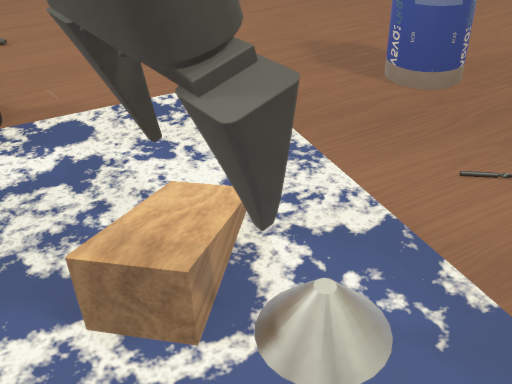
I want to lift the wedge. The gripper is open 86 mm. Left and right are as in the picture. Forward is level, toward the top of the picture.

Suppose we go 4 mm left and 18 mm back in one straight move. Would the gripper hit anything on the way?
No
